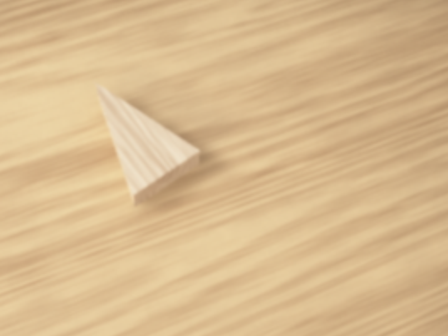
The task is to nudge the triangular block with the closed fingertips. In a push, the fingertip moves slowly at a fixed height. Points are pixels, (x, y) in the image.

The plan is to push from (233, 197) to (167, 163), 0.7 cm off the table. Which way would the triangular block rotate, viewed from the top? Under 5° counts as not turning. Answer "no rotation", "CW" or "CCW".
no rotation
